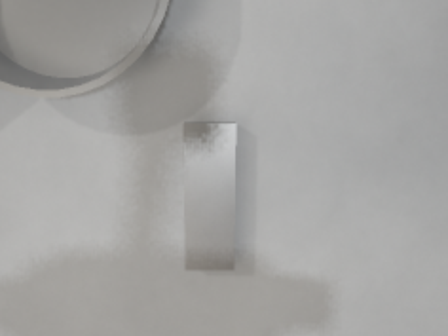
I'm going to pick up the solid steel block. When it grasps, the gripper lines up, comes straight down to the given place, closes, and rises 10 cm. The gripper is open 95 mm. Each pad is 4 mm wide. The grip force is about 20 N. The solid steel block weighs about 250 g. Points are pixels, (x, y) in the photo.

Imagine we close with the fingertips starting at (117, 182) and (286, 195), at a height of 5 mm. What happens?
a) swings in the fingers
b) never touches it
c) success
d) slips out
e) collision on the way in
c
